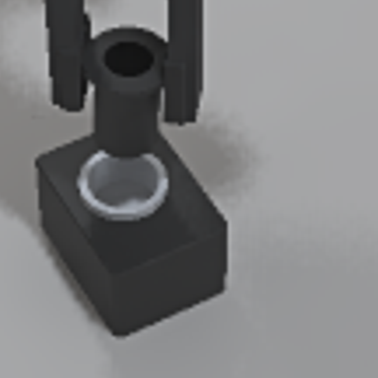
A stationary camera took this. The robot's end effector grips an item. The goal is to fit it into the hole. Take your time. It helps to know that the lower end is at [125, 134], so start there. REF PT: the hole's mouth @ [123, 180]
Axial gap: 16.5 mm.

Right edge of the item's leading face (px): [158, 134]
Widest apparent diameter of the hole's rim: 73 px
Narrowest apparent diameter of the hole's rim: 55 px
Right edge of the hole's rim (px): [159, 178]
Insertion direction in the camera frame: [0.02, 0.69, 0.73]
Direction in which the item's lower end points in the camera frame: [-0.03, 0.69, 0.72]
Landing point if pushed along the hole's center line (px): [127, 174]
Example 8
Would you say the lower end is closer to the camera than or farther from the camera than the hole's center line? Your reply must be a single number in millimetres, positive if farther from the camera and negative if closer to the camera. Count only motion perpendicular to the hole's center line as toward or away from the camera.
+1.8
